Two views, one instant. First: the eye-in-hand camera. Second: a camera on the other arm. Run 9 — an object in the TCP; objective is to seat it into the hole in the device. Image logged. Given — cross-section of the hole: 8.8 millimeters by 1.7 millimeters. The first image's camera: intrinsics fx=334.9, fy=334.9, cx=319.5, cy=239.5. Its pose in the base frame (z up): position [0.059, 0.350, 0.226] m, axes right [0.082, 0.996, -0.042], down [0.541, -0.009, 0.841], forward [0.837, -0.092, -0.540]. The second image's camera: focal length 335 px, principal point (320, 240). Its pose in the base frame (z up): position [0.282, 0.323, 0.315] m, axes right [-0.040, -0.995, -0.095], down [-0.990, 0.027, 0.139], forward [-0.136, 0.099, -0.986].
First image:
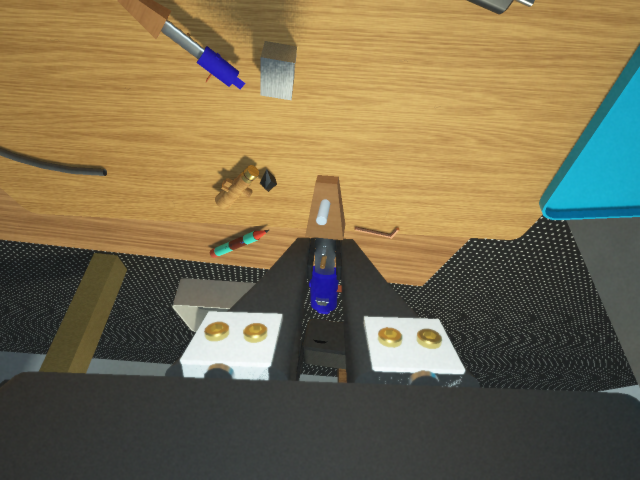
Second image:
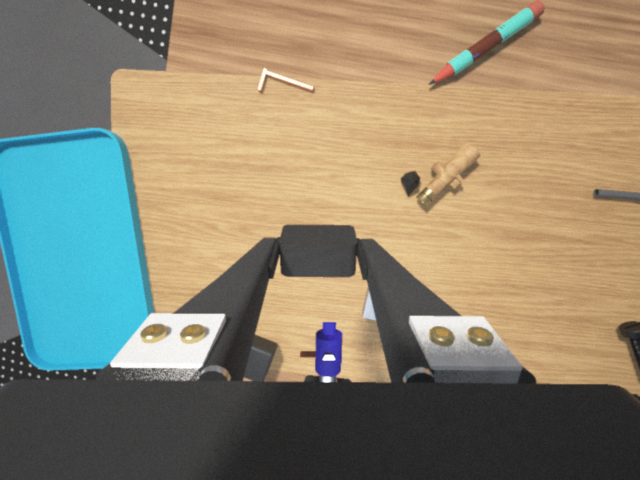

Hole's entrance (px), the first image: (320, 341)
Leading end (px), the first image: (323, 313)
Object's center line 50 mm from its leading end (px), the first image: (325, 237)
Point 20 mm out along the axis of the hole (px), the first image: (320, 320)
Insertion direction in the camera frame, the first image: [-0.01, 0.76, 0.65]
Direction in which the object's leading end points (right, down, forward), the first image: [-0.01, 0.76, 0.65]
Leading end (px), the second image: (329, 322)
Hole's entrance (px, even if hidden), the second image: (333, 272)
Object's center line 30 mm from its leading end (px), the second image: (328, 369)
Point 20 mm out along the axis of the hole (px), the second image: (332, 309)
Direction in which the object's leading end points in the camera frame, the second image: [0.01, -0.90, -0.43]
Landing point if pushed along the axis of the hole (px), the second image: (330, 273)
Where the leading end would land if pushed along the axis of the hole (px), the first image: (322, 343)

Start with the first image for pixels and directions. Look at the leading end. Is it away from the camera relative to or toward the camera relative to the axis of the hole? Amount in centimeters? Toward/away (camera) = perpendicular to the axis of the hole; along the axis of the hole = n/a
Toward, 0.1 cm

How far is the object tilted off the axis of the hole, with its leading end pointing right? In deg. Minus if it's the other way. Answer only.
0

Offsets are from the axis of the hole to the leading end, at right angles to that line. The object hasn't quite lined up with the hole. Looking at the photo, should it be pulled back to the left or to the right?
It should be pulled back to the left.

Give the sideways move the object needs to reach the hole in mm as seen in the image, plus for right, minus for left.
-1 mm

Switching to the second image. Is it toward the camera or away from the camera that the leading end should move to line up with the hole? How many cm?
Away, 0.1 cm
